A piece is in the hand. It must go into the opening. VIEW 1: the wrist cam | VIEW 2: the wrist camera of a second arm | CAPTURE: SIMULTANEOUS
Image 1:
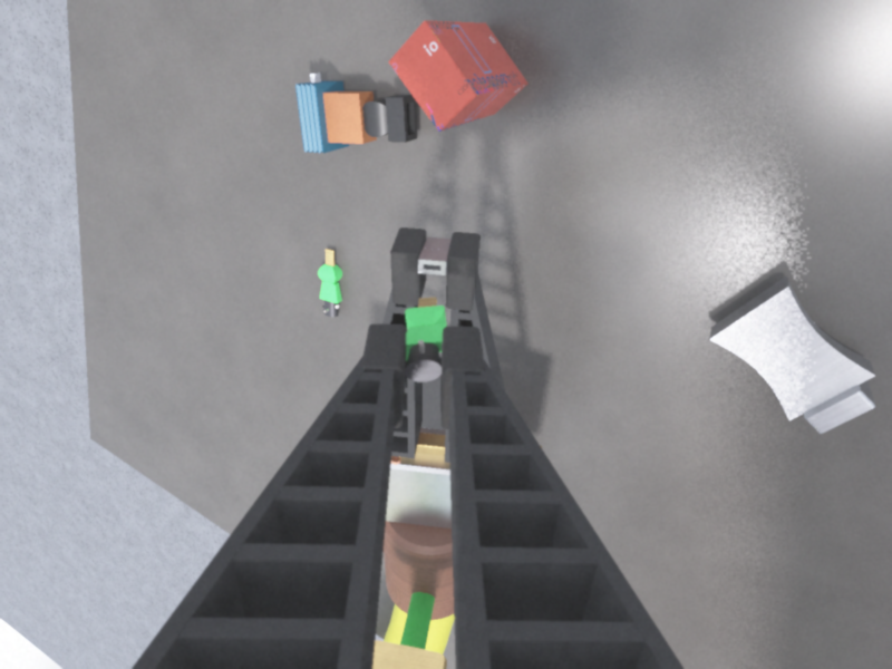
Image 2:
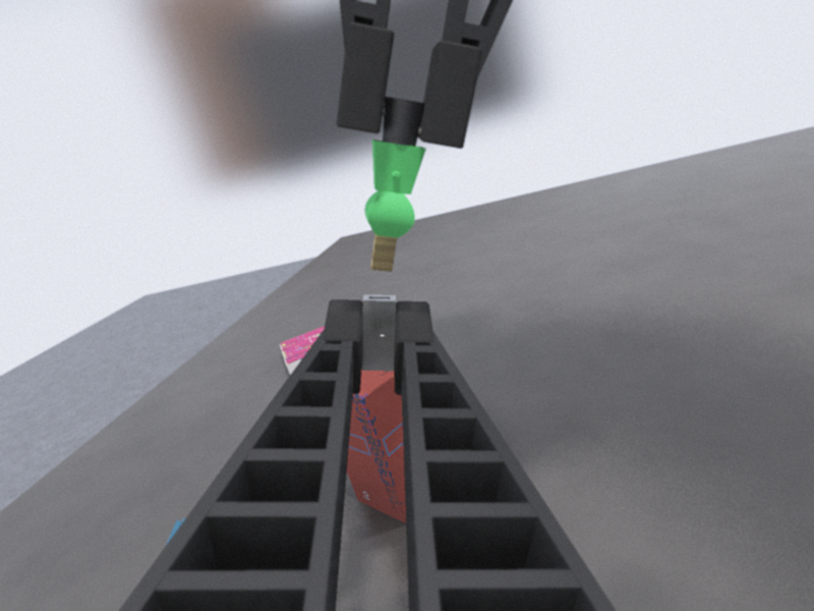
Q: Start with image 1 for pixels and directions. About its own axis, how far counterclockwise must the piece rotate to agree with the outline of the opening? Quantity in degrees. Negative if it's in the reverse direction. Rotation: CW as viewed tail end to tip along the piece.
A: -8

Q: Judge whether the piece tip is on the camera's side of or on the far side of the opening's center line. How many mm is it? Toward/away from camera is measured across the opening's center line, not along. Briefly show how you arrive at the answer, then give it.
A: Image 1: tip at [427, 299], opening at [431, 267]
Image 2: tip at [381, 270], opening at [379, 297]
Let g be the gap along the axis, d the offset away from image 1's camera, and s the offset to the right in image 1
s ≈ 2.3 mm
In image 1 it looks 11.1 mm out along the axis: 0.41 g + 0.91 d - 0.01 s = 11.1
In image 2 it looks 8.1 mm out along the axis: 0.94 g - 0.32 d - 0.09 s = 8.1
Solving: g = 11.3 mm, d = 7.1 mm
Answer: Far side, 7.1 mm

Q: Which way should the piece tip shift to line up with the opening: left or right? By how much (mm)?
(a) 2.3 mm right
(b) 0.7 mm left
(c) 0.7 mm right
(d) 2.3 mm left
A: d

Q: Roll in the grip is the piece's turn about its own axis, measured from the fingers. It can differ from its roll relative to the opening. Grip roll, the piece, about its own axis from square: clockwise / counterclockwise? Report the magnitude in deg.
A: Counterclockwise, 8°

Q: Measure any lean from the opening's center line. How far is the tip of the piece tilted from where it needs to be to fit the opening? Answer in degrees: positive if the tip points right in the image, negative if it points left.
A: -6°

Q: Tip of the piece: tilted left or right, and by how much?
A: Left by 6°
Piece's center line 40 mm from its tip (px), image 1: [424, 359]
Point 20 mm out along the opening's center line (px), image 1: [424, 290]
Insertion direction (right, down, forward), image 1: [0.11, -0.49, 0.86]
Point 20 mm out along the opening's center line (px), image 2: [381, 234]
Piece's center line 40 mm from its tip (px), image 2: [401, 126]
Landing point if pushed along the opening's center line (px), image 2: [380, 306]
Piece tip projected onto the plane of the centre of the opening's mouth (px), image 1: [432, 286]

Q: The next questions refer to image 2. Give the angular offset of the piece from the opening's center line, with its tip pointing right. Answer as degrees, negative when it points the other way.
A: -6
